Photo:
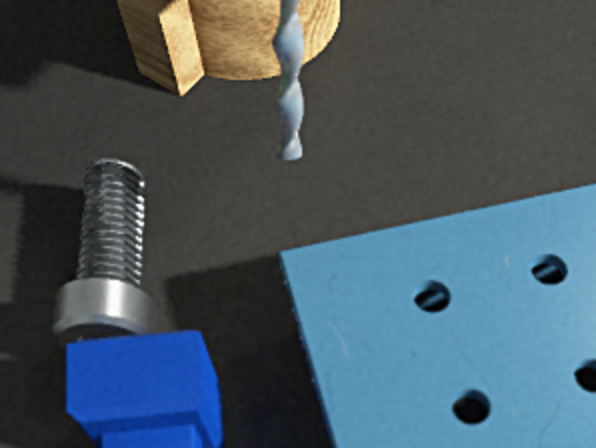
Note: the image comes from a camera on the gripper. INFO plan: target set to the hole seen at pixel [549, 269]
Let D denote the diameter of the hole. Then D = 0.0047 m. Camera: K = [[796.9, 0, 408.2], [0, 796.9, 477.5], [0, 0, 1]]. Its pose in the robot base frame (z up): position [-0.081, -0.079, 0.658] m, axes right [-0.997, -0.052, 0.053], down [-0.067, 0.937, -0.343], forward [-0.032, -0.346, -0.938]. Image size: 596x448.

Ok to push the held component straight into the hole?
Not yet. Swing the held component's tail end 5 degrees left, pivoting on its lower end. Move the held component 33.3 mm right and 6.6 mm towards the camera. Then push it straight in.
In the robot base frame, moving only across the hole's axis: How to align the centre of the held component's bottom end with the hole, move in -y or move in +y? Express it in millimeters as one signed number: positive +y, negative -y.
+8.0
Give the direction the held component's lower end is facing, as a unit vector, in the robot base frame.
[0.08, -0.01, -1.00]
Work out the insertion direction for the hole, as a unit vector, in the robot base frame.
[0.00, 0.00, -1.00]
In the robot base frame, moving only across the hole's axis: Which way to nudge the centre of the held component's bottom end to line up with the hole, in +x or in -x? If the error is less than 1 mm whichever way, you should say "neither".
-x
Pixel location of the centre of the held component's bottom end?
x=289, y=154
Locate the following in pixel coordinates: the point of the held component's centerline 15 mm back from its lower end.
x=288, y=50
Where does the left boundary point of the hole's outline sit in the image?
x=531, y=267
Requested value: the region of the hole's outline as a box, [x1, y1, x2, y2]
[531, 254, 567, 285]
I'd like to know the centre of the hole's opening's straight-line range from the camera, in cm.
10.6 cm
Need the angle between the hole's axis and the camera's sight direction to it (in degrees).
37 degrees
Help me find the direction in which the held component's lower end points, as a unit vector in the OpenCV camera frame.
[-0.13, 0.33, 0.93]
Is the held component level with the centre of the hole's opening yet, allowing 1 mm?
No
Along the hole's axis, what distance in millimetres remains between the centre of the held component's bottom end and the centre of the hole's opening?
7.6 mm
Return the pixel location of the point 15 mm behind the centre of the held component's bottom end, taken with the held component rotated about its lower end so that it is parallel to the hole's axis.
x=276, y=48
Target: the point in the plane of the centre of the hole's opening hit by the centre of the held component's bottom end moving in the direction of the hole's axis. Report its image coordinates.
x=294, y=197
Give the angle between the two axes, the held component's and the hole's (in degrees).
5 degrees
